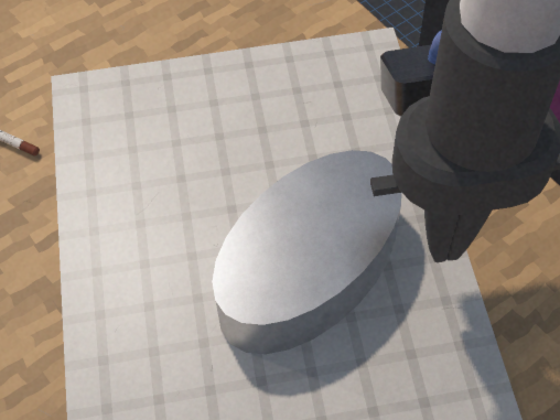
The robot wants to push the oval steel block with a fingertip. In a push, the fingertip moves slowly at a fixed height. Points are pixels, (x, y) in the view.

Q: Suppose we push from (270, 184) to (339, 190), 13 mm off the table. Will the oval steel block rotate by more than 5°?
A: Yes
